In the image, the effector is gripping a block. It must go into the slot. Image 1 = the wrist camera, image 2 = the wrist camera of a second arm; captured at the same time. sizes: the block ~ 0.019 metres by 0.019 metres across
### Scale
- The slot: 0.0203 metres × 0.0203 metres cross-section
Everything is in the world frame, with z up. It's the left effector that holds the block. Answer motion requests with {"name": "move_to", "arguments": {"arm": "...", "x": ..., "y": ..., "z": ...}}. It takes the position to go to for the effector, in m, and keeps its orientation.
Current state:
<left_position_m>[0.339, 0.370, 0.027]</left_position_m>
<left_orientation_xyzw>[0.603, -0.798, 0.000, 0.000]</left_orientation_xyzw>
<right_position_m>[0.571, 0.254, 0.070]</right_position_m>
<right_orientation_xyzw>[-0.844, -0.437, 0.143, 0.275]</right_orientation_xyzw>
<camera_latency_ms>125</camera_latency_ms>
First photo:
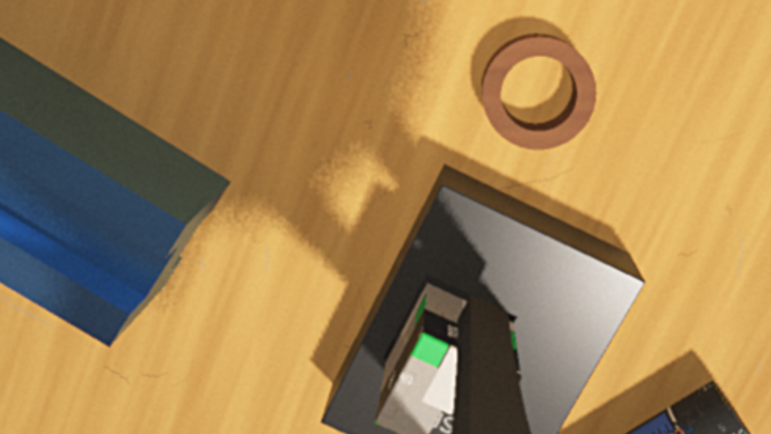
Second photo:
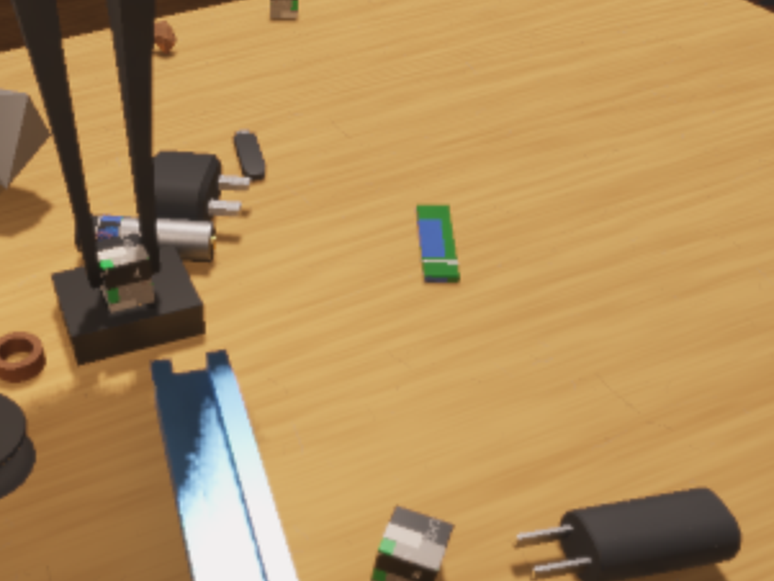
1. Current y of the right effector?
0.254

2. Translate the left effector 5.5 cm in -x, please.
{"name": "move_to", "arguments": {"arm": "left", "x": 0.284, "y": 0.370, "z": 0.027}}

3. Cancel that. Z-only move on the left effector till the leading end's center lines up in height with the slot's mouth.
{"name": "move_to", "arguments": {"arm": "left", "x": 0.339, "y": 0.370, "z": 0.025}}
